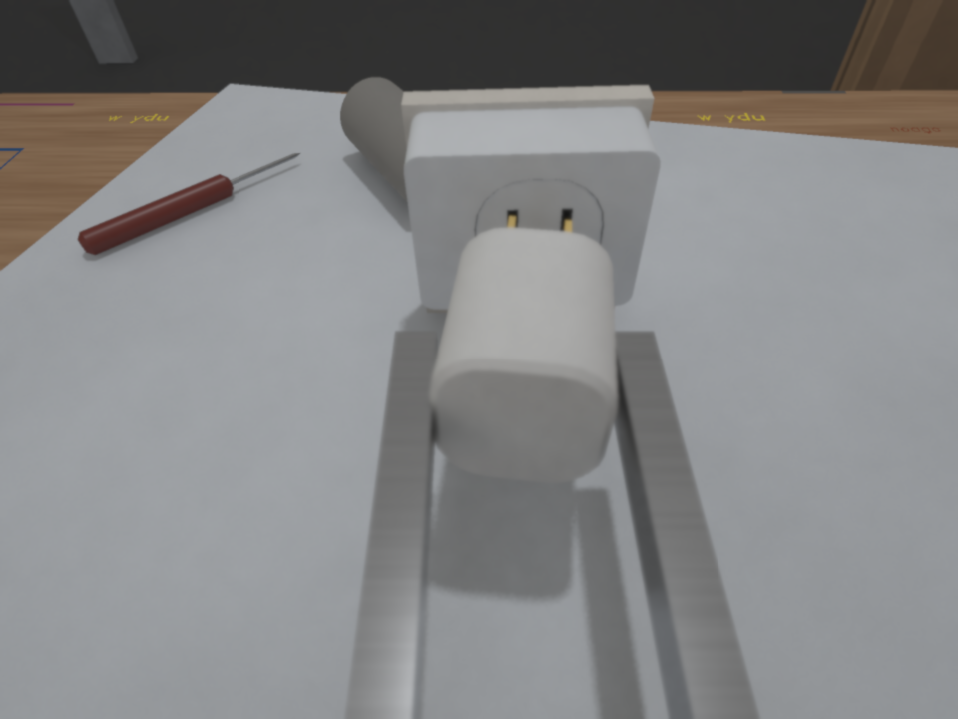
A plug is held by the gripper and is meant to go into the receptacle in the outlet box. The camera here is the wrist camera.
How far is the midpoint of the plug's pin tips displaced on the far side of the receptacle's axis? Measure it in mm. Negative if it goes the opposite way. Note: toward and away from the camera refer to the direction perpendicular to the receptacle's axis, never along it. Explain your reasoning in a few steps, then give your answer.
Tip at (537,246), receptacle at (538,240)
Gap along the axis ≈ 4.8 mm
Pushed straight in, it lands at (536,234)
Its miss has a component of 5.6 px closer to the camera
Scale that way ≈ 3.39 px/mm
Offset = 5.6 / 3.39 = 1.7 mm
Answer: -1.7
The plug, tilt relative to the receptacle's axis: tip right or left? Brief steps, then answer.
Tip at (537,246)
50 mm back along its center line: (521,413)
If it were straight, that would be at (556,415)
The difference has a component of 34.6 px left
At about 5.54 px/mm, that's 34.6 / 5.54 = 6.2 mm
Its back end leans asin(6.2 / 50) = 7° that way, so its tip points right
Answer: right
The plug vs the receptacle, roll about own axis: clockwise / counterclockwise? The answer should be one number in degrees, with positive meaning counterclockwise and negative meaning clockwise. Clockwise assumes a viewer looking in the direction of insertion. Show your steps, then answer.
Across its tip, its midline runs from (508,244) to (568,249)
Matched to the receptacle, that would run from (508,245) to (568,248)
So it's rolled about 2° clockwise
Answer: -2
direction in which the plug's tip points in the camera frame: [0.13, -0.74, 0.66]
